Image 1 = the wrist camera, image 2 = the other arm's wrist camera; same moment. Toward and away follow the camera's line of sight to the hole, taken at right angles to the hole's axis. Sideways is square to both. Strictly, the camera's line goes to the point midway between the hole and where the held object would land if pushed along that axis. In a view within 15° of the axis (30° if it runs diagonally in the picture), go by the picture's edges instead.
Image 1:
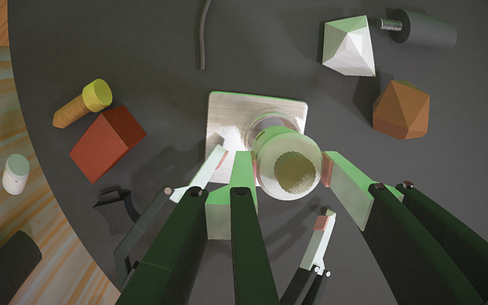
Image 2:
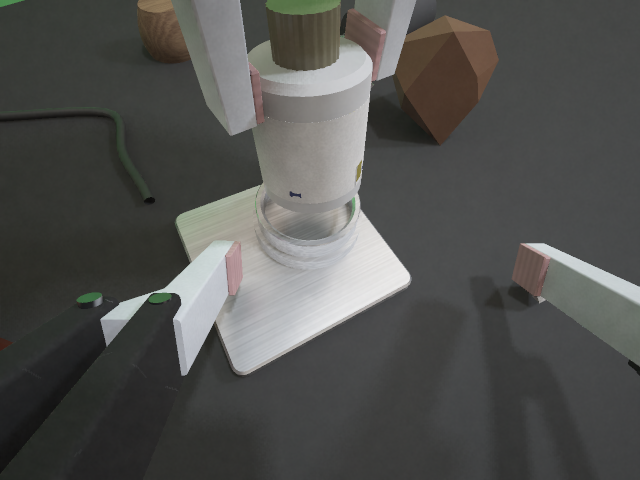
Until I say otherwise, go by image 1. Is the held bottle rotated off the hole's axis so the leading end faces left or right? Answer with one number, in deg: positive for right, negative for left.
-4
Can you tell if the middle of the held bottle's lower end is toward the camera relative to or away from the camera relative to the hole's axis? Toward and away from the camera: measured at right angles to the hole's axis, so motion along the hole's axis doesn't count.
away
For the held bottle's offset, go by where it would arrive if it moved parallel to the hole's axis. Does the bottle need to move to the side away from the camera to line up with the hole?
No
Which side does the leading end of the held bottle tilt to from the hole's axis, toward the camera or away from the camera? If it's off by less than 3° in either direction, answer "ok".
away
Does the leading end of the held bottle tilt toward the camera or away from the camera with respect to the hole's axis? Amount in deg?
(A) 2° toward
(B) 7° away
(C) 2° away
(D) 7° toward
B
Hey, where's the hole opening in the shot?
(274, 142)
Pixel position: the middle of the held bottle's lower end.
(276, 151)
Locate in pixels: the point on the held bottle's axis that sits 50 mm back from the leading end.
(294, 171)
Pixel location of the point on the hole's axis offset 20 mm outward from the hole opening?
(278, 151)
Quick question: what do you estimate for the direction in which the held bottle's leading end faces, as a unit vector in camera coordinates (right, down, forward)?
[-0.03, -0.19, 0.98]
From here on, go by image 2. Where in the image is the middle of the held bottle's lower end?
(312, 182)
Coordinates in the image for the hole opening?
(308, 200)
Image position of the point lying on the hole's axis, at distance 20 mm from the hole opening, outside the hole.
(309, 166)
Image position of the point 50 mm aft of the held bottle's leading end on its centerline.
(304, 32)
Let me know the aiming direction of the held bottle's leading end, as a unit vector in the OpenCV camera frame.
[0.02, 0.62, 0.78]
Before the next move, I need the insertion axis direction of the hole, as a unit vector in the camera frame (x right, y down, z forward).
[-0.06, 0.52, 0.85]
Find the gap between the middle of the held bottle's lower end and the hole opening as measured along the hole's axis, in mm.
13.8 mm
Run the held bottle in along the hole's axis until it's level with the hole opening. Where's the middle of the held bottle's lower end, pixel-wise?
(311, 204)
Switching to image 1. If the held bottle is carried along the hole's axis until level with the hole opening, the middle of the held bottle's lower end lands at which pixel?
(273, 145)
